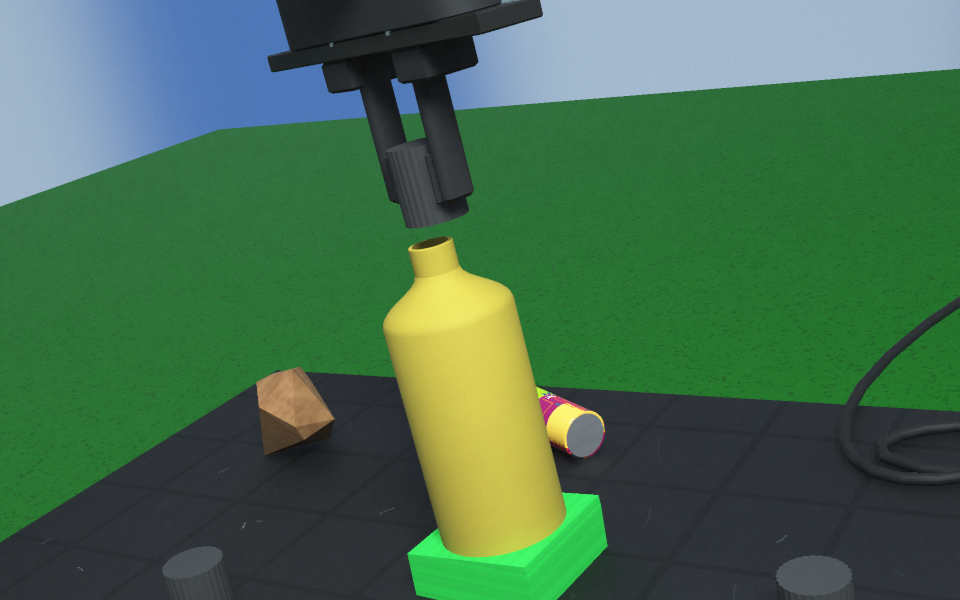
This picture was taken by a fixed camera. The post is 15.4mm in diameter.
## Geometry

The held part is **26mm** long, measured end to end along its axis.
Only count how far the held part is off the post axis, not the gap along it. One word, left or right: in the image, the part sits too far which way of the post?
right
